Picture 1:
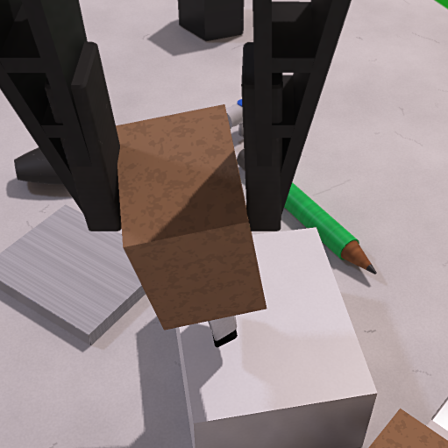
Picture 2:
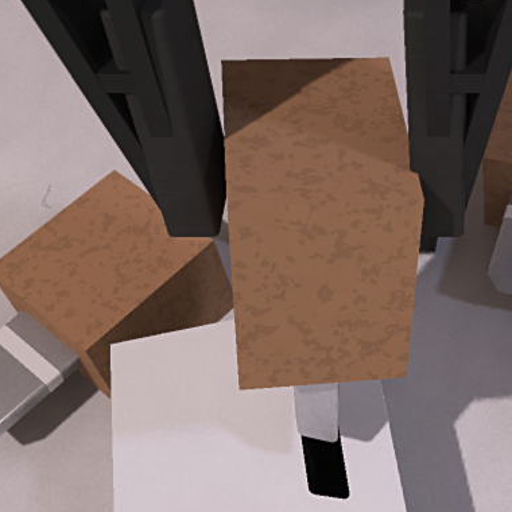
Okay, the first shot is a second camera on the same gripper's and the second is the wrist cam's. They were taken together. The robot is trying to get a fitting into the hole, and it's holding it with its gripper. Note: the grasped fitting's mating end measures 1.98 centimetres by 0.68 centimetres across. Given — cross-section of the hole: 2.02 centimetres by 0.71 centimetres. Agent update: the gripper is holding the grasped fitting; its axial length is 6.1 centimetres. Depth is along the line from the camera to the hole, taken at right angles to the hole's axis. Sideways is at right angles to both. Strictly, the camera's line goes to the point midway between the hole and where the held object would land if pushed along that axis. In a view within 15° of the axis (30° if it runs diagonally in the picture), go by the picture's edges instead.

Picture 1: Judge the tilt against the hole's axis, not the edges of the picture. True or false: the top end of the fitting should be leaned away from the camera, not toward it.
True
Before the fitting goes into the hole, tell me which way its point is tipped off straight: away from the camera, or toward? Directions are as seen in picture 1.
Away
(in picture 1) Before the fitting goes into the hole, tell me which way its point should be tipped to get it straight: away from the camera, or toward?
Toward
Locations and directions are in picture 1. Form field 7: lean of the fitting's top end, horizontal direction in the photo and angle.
Left, 9°
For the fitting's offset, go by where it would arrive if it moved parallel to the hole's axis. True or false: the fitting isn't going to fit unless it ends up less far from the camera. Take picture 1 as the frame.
False
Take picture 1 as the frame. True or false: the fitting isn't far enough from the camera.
True
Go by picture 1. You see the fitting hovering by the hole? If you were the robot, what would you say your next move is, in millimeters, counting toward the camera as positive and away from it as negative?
-4.9 mm
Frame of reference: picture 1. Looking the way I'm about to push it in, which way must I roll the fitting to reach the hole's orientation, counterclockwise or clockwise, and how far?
Counterclockwise, 2°.
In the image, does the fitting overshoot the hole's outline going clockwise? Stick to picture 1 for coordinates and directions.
Yes.
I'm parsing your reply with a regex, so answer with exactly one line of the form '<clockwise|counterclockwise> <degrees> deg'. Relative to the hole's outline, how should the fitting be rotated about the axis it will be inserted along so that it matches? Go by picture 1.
counterclockwise 2 deg
